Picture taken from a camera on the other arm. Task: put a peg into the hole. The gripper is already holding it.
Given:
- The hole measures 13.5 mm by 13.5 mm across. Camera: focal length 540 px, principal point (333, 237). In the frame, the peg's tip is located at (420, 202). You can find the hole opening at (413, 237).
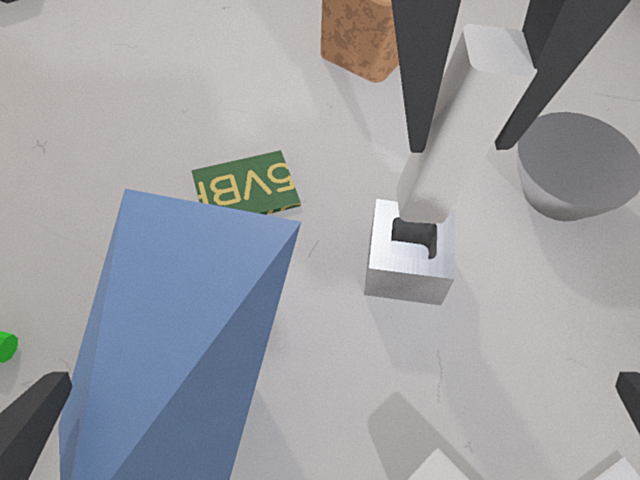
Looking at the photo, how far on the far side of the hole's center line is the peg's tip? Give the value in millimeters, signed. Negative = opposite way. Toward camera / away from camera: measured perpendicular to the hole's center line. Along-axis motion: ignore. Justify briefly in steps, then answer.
Bottom at (420, 202), hole at (413, 237)
Gap along the axis ≈ 12.0 mm
Pushed straight in, it lands at (413, 226)
Its miss has a component of 10.6 px further from the camera
Scale that way ≈ 2.84 px/mm
Offset = 10.6 / 2.84 = 3.7 mm
So: 3.7
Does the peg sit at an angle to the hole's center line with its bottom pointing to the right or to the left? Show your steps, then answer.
Bottom at (420, 202)
50 mm back along its center line: (494, 59)
If it were straight, that would be at (467, 53)
The difference has a component of 27.9 px to the right
At about 5.17 px/mm, that's 27.9 / 5.17 = 5.4 mm
Its tail end leans asin(5.4 / 50) = 6° that way, so its bottom points to the left
So: Left
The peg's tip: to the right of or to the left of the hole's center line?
Left
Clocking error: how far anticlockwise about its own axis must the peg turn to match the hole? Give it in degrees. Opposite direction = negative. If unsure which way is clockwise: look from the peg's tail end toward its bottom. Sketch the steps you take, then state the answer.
Across its bottom, its midline runs from (397, 200) to (443, 203)
Matched to the hole, that would run from (397, 197) to (444, 206)
So it's rolled about 9° anticlockwise
So: -9
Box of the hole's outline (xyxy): [389, 215, 437, 260]
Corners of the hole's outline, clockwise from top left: (392, 215), (437, 221), (436, 260), (389, 254)
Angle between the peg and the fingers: 10 degrees
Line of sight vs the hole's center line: 34 degrees
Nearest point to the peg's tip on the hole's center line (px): (421, 214)
